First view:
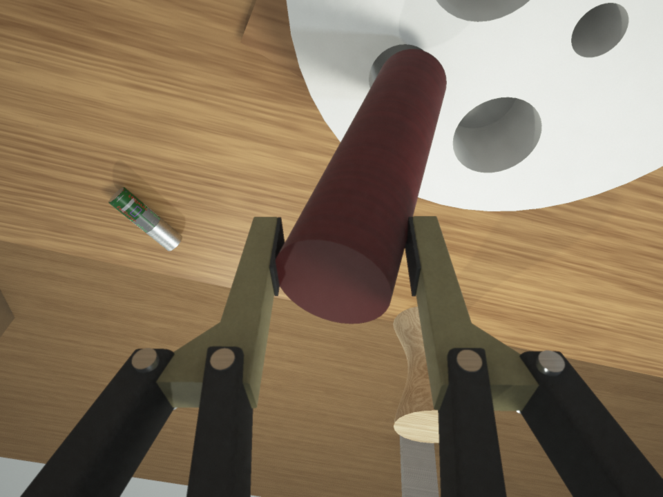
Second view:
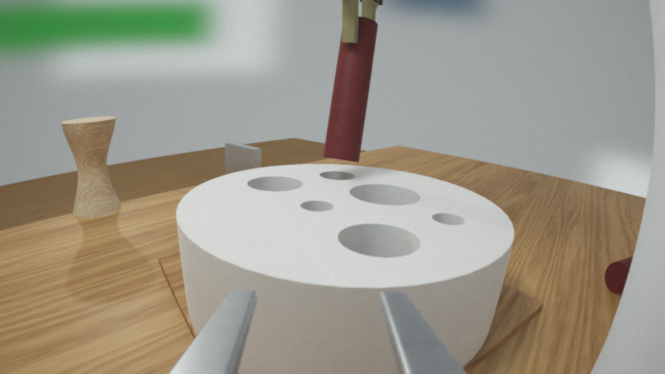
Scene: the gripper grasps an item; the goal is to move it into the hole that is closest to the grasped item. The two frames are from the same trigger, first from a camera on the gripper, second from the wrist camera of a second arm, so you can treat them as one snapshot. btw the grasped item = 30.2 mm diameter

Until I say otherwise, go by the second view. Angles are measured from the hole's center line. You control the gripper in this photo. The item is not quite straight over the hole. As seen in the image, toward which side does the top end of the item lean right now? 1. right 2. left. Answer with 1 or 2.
1

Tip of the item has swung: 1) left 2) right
1

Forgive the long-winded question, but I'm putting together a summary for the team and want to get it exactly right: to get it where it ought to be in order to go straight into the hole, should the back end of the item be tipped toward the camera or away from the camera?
Toward

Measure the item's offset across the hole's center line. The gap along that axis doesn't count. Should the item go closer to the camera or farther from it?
Farther

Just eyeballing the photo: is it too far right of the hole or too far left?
It's too far right.

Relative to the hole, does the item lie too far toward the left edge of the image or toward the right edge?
It lies too far toward the right edge.
